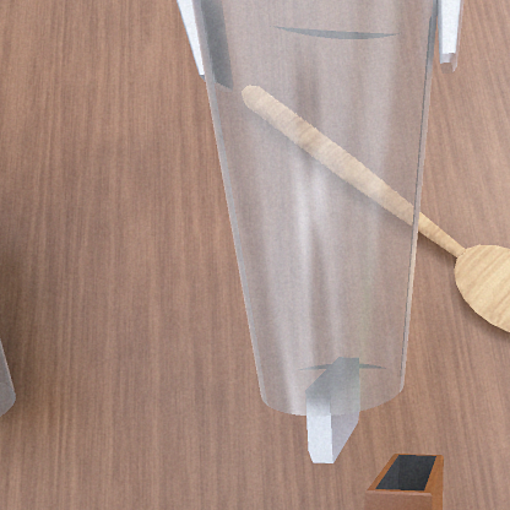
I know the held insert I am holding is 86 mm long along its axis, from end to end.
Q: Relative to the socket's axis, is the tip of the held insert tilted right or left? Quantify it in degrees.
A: 2 degrees right
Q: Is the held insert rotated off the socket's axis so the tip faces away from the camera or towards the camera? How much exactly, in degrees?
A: 12 degrees away
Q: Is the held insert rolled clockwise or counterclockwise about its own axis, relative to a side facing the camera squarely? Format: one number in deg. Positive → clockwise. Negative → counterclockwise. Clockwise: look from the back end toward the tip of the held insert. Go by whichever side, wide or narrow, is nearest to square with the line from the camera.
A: 14
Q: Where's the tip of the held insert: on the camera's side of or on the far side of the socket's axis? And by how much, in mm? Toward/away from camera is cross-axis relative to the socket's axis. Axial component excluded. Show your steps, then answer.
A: Tip at (337, 440), socket at (409, 470)
Gap along the axis ≈ 3.6 mm
Pushed straight in, it lands at (337, 456)
Its miss has a component of 13.6 px away from the camera
Scale that way ≈ 0.97 px/mm
Offset = 13.6 / 0.97 = 14.0 mm
Final answer: 14.0 mm to the far side
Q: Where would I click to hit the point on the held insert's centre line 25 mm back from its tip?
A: (333, 330)
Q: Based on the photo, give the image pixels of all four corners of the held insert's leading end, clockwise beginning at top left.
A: (340, 421), (357, 422), (333, 463), (312, 462)
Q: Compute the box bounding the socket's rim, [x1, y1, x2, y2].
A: [375, 454, 436, 491]
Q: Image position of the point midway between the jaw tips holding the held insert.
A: (331, 78)
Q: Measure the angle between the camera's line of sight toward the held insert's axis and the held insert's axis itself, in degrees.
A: 69
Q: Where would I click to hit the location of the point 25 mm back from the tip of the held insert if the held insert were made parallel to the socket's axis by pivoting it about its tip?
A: (338, 328)
